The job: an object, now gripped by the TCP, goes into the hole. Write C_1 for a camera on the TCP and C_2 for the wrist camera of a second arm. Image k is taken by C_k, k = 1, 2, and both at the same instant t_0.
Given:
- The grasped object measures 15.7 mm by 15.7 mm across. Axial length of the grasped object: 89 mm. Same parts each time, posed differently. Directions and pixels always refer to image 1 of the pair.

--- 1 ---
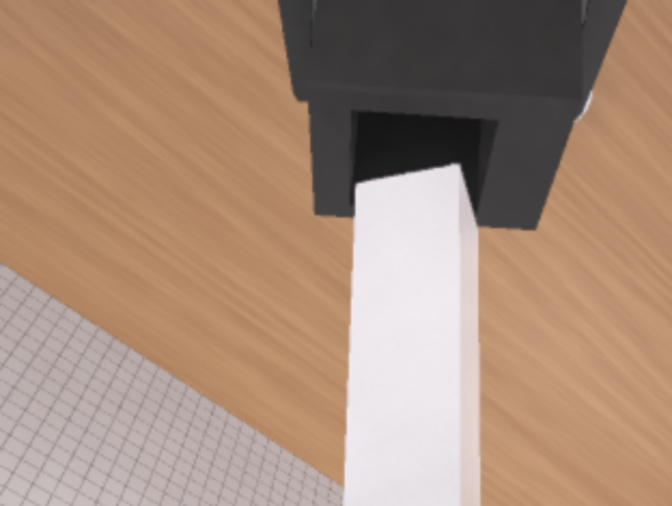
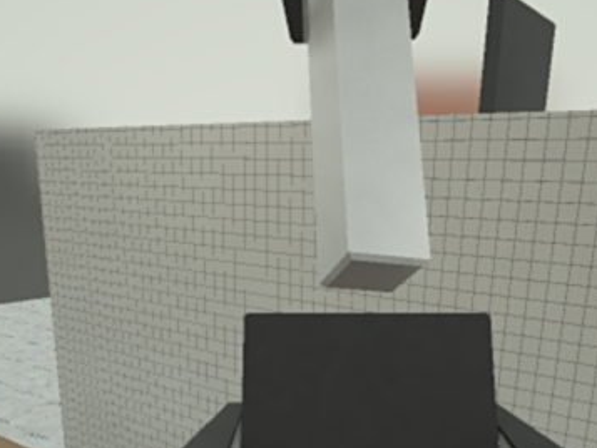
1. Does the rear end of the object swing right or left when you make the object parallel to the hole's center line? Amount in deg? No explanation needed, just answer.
2.5 degrees left

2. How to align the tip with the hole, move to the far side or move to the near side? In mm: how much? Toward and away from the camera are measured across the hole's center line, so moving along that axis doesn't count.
4.3 mm to the far side

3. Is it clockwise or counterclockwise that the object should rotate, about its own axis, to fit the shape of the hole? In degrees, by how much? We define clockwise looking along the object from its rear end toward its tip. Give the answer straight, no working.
18.3 degrees clockwise

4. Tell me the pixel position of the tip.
(419, 202)

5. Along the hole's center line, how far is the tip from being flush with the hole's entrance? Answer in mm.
10.3 mm

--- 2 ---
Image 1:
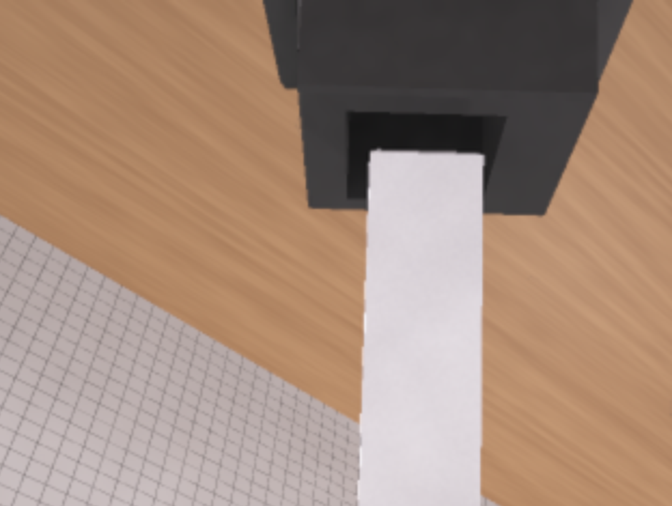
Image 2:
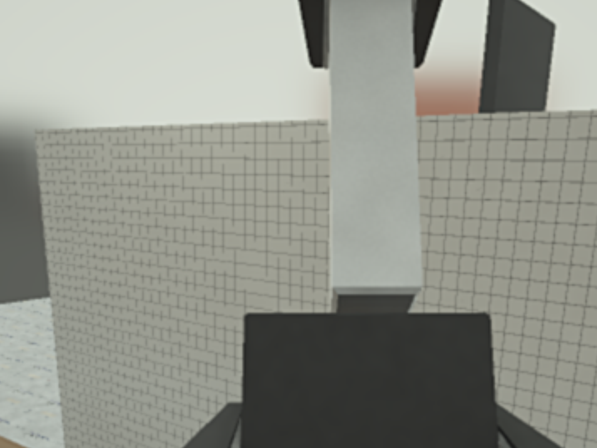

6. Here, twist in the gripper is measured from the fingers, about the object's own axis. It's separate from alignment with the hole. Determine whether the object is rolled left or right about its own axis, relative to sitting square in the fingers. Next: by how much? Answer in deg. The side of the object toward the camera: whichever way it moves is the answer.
0.0 degrees

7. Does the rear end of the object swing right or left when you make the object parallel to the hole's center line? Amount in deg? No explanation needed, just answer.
0.1 degrees left

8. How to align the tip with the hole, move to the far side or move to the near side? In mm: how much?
3.1 mm to the far side

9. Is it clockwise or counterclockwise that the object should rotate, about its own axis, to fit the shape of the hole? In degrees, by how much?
0.0 degrees

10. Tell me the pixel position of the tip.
(421, 179)

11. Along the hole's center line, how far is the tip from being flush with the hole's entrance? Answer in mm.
4.9 mm

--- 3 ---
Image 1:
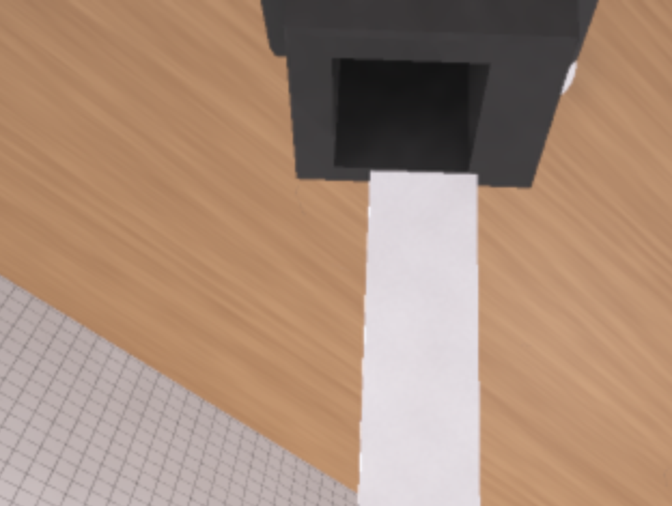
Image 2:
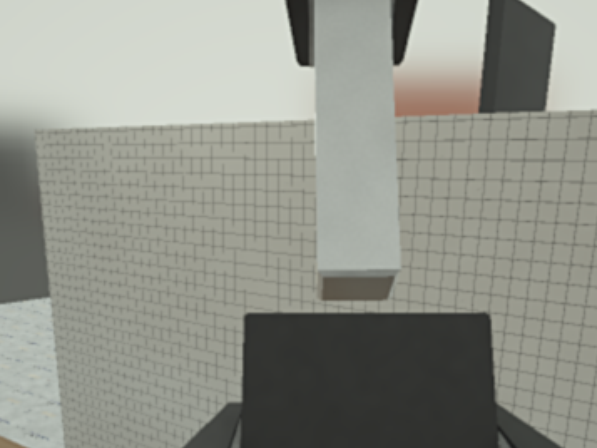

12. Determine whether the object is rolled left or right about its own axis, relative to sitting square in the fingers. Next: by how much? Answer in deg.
0.0 degrees

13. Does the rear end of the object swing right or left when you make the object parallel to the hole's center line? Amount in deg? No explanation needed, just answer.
0.6 degrees left

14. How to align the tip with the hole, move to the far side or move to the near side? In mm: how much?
4.8 mm to the near side

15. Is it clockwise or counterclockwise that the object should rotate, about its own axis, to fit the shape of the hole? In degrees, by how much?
0.0 degrees

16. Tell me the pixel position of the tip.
(419, 202)

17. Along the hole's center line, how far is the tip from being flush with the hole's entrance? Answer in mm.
11.3 mm
